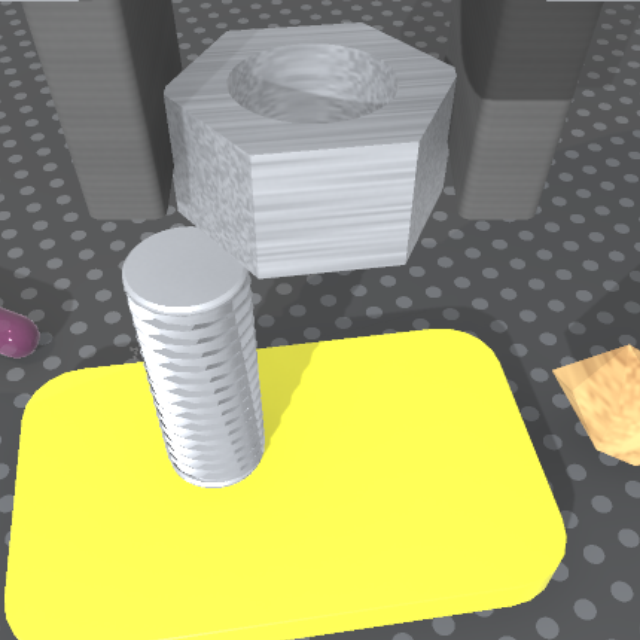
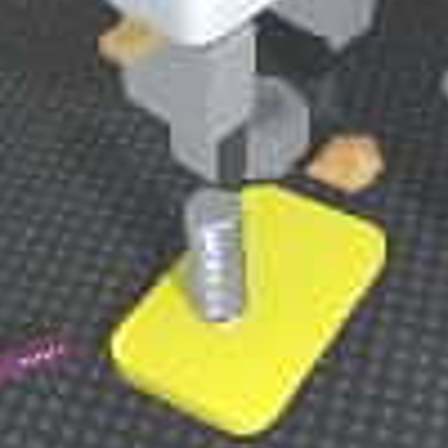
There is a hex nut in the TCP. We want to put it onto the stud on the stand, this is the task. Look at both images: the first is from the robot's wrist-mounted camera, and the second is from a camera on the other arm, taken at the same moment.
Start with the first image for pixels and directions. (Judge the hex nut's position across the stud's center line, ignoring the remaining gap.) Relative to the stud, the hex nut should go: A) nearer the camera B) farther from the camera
B
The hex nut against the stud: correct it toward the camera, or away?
away
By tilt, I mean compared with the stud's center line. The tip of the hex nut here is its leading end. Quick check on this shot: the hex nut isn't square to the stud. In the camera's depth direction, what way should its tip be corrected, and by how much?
Away from the camera, 4°
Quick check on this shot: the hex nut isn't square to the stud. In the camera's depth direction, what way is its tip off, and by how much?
Toward the camera, 4°
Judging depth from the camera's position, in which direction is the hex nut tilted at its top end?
Away from the camera's position
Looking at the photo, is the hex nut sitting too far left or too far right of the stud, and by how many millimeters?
Too far right, 19.3 mm
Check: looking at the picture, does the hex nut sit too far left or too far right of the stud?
Too far right
